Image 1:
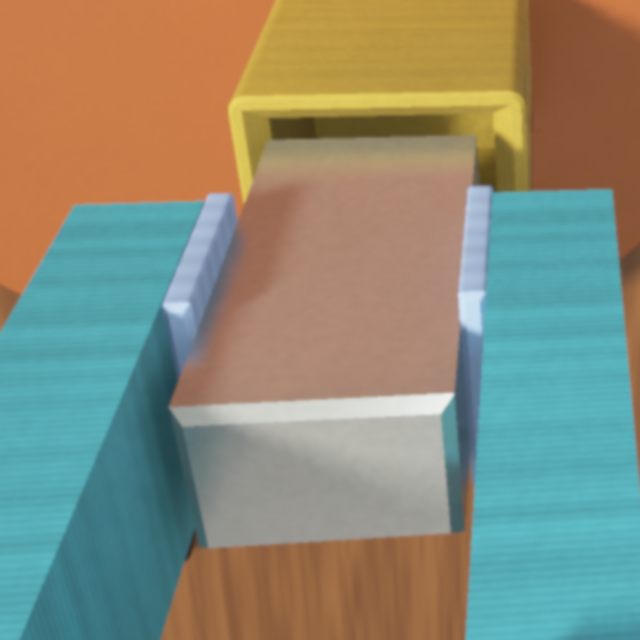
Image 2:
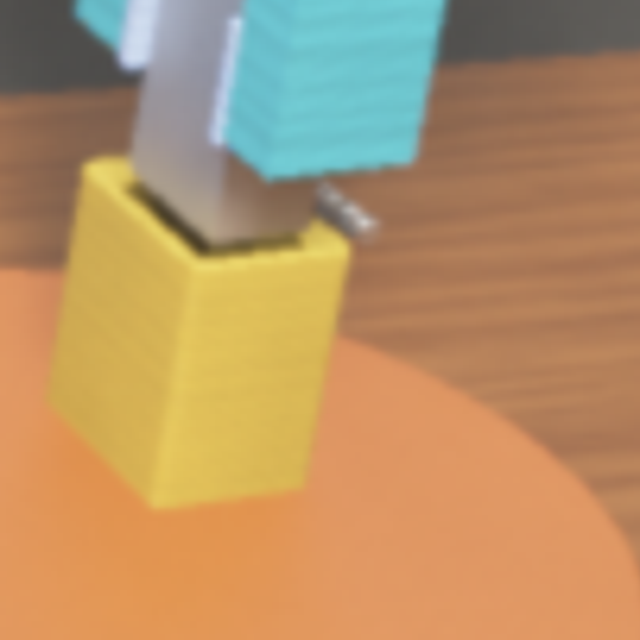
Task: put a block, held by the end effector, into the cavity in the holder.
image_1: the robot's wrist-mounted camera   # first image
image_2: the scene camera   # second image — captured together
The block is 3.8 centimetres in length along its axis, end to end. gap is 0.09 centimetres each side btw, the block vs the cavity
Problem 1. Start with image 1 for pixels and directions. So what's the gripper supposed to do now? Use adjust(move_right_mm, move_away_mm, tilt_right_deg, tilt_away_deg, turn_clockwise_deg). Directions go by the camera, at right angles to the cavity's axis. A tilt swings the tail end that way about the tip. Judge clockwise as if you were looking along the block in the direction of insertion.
adjust(0.6, 0.1, 0, 0, 0)
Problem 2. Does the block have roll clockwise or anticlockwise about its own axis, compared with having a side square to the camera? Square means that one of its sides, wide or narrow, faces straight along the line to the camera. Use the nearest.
Anticlockwise
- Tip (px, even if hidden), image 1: (380, 193)
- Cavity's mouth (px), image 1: (387, 194)
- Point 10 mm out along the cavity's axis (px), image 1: (375, 253)
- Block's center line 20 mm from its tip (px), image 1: (354, 322)
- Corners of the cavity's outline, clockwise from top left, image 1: (264, 127), (492, 122), (499, 255), (285, 262)
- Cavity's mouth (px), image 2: (216, 204)
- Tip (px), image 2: (217, 206)
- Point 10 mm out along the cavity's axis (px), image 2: (230, 127)
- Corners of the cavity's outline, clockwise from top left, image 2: (115, 171), (226, 159), (318, 239), (206, 252)
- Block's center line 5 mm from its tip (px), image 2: (224, 167)
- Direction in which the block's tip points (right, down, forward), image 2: [-0.14, 0.94, 0.32]
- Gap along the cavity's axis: 0.2 mm
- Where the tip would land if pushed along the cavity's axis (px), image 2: (217, 207)
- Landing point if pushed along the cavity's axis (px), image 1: (380, 192)
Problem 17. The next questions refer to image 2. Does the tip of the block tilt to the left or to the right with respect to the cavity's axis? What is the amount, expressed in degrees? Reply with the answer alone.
0 degrees
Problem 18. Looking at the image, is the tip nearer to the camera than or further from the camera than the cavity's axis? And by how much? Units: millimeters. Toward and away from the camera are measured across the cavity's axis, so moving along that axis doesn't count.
0.6 mm nearer
